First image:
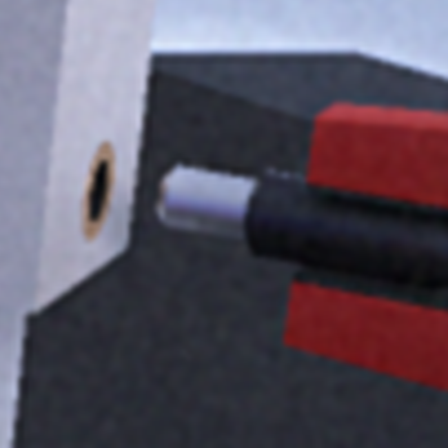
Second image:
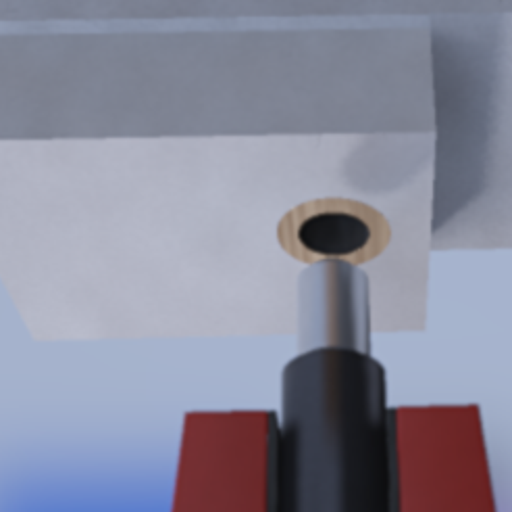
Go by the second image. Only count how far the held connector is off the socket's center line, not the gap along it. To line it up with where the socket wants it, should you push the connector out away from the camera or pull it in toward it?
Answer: Push out
